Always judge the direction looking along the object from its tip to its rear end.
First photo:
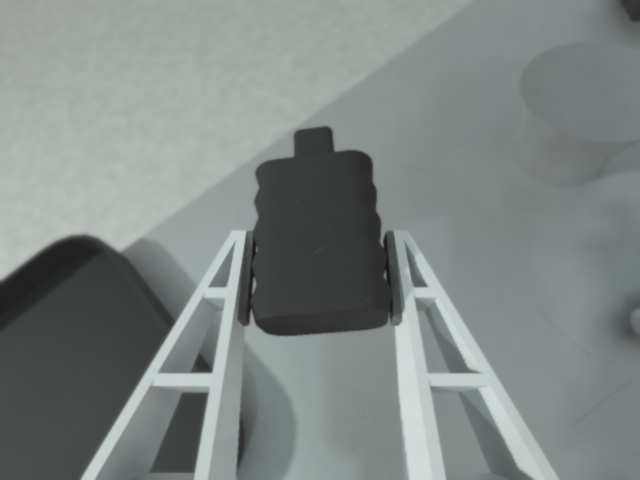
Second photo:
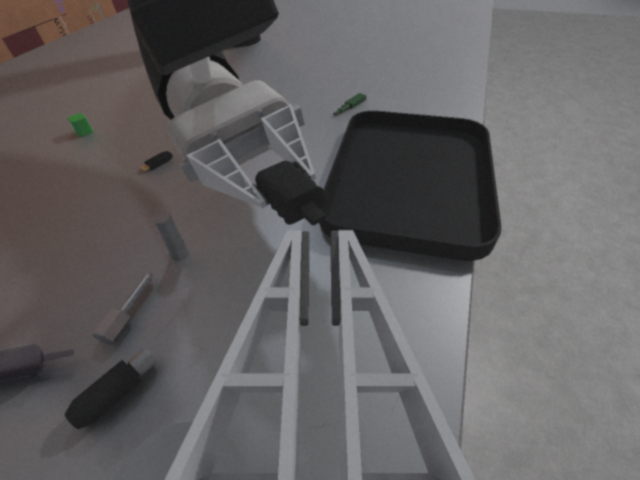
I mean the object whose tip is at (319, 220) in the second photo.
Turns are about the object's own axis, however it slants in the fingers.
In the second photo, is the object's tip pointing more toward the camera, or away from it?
Toward

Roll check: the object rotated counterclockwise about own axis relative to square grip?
No

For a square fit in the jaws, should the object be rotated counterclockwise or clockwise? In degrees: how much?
7° counterclockwise
